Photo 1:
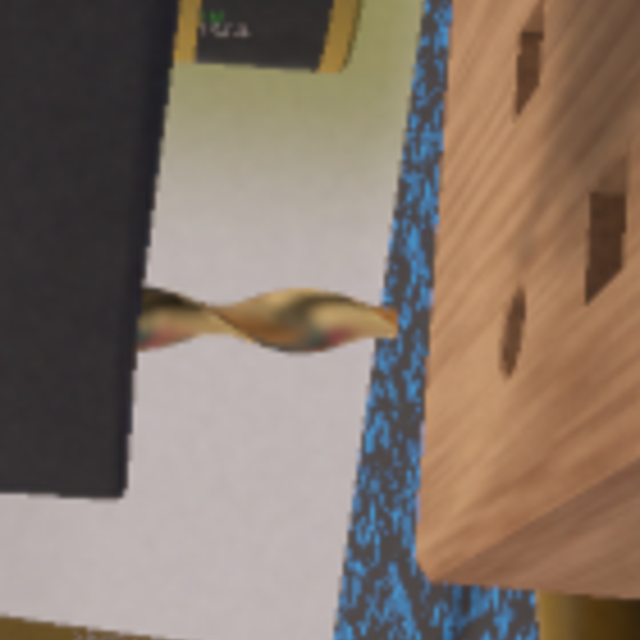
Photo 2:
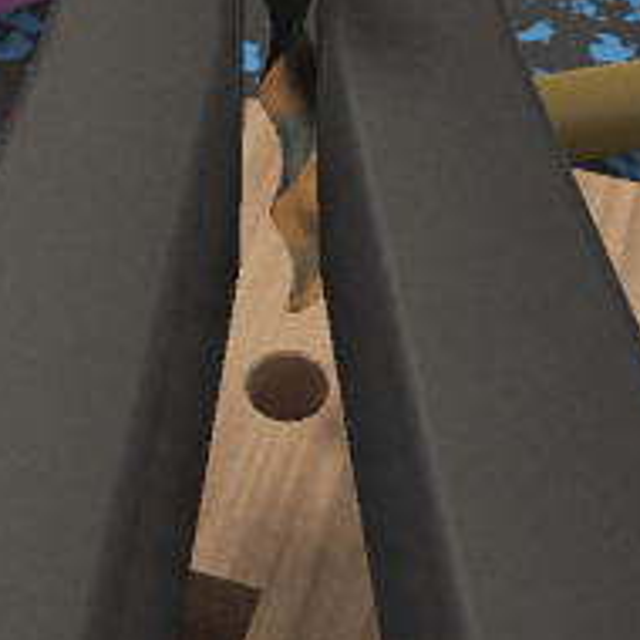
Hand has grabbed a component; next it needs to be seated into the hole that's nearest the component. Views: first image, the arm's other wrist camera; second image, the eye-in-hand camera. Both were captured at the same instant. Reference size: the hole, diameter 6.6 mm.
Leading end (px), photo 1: [392, 322]
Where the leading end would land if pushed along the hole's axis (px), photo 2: [307, 360]
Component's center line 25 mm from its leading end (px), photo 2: [287, 51]
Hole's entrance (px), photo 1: [511, 330]
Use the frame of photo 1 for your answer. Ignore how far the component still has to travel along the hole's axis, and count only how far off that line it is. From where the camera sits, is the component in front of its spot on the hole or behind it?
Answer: behind
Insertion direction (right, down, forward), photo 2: [0.00, 0.77, 0.63]
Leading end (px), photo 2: [308, 294]
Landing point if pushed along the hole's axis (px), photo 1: [502, 331]
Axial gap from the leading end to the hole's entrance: 8.1 mm
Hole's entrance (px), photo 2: [288, 385]
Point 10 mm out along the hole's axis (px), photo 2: [288, 303]
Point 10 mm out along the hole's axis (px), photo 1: [372, 319]
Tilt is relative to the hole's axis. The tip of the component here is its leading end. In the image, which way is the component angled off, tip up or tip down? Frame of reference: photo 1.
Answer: Tip up
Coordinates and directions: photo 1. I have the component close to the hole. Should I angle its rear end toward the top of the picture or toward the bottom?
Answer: Top
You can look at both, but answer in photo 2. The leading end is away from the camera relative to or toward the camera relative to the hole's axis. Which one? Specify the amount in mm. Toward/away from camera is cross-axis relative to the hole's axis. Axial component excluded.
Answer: Away, 2.5 mm
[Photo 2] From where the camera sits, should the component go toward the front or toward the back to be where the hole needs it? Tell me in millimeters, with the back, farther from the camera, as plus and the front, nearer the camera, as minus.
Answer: -2.5 mm
